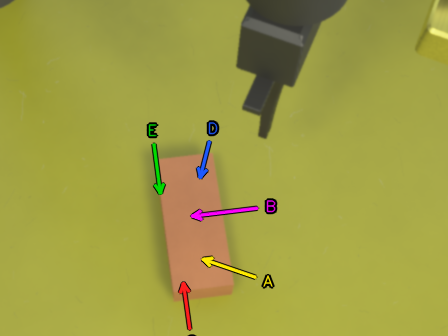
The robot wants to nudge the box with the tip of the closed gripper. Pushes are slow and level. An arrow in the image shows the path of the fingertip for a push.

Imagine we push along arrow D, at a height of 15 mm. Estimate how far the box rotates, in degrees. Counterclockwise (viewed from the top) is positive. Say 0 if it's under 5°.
0
